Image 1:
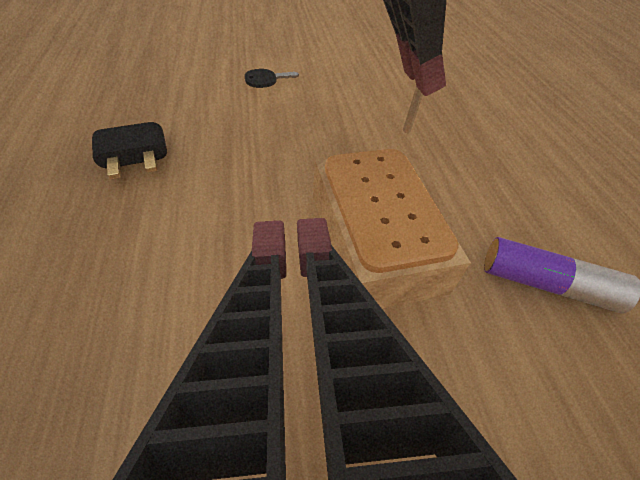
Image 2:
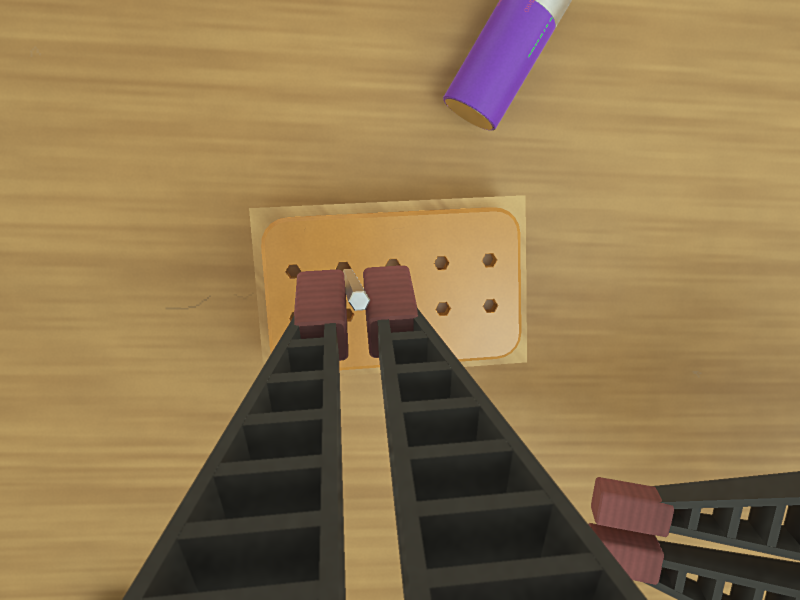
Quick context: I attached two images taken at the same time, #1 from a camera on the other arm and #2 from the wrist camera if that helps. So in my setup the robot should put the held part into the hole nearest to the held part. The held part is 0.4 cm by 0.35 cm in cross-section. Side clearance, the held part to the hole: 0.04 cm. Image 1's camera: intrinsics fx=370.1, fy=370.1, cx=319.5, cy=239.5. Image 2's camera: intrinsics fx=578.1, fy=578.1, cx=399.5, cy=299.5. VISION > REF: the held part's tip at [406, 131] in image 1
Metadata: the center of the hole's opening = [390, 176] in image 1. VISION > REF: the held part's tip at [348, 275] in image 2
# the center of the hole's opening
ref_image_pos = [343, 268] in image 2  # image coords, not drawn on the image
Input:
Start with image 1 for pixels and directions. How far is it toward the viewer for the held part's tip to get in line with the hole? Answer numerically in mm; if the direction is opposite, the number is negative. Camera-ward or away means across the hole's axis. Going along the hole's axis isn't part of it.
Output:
-0.3
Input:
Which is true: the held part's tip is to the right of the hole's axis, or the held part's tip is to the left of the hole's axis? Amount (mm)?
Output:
Right, 1.8 mm
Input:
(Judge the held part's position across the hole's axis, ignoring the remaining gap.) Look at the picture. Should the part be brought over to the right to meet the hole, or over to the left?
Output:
left
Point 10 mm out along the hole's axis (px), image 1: [394, 161]
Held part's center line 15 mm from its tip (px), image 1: [415, 103]
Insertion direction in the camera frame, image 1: [-0.06, 0.63, 0.77]
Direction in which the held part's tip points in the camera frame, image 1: [-0.09, 0.61, 0.79]
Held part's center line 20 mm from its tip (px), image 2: [352, 284]
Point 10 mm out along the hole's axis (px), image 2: [343, 272]
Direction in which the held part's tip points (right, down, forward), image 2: [-0.13, -0.14, 0.98]
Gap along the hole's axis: 29.7 mm
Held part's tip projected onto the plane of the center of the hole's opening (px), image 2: [347, 263]
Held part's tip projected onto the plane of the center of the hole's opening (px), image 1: [393, 177]
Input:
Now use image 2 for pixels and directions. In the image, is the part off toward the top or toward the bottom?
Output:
Top
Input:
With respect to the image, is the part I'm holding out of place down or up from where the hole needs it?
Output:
up
